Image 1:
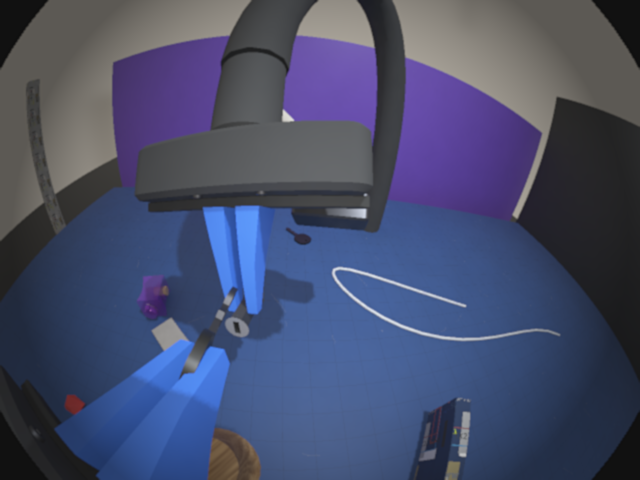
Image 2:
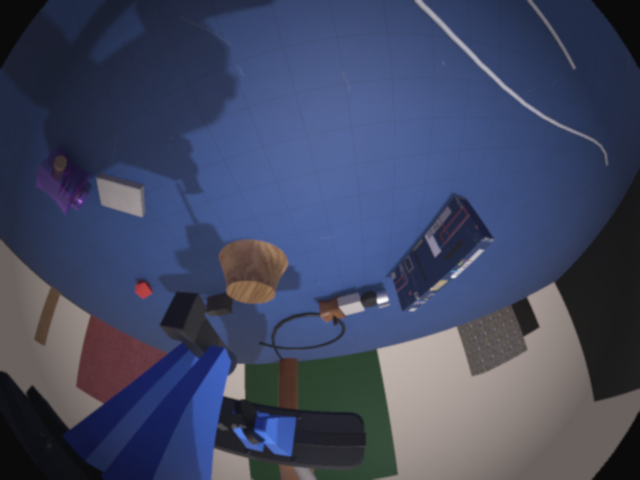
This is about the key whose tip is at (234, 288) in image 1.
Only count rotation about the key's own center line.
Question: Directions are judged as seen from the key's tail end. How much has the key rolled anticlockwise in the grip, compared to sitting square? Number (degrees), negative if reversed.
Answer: -29.7
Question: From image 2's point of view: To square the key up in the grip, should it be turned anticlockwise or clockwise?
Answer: clockwise
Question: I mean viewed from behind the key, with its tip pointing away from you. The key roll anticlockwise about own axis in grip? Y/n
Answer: no
